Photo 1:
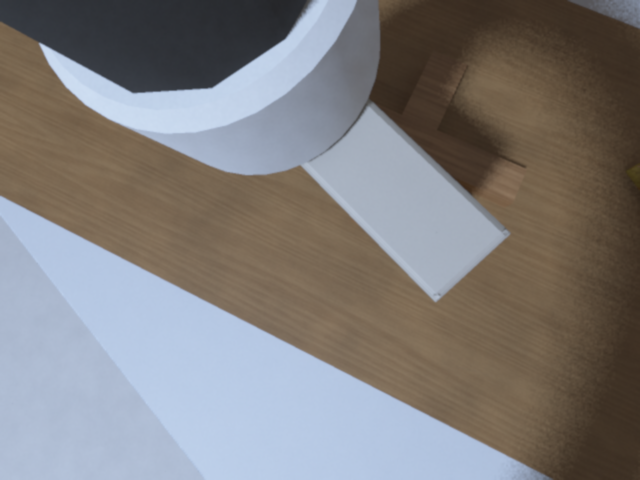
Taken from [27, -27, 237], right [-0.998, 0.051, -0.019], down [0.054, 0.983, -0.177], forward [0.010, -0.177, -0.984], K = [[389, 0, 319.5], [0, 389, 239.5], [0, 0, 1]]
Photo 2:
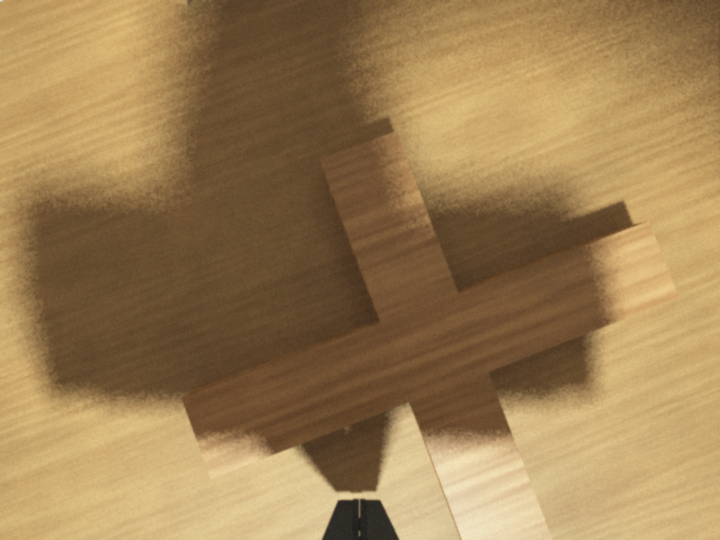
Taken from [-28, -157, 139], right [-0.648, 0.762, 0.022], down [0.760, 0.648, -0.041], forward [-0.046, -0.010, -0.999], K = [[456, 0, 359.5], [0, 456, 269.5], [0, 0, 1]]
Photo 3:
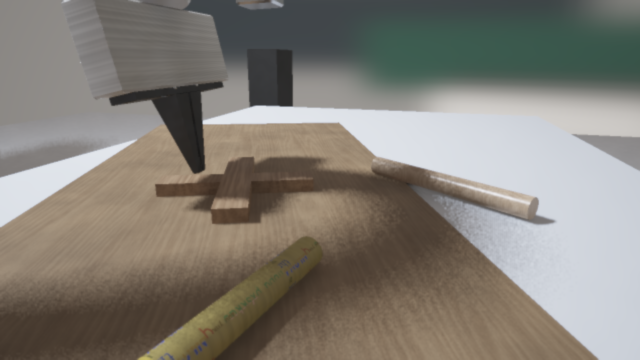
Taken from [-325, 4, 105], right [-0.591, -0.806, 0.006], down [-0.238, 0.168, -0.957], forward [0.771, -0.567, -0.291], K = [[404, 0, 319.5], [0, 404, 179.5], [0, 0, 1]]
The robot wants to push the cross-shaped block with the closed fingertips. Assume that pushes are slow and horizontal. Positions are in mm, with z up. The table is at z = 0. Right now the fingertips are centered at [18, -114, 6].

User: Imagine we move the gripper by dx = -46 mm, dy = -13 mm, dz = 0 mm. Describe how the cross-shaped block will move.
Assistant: It slides along with almost no turn.

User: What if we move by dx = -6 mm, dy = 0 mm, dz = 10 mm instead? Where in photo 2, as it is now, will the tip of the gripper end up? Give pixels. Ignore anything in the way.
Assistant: [373, 508]

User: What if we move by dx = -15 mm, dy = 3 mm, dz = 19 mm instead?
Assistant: [410, 503]

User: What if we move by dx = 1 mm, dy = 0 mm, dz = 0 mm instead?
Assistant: [357, 508]
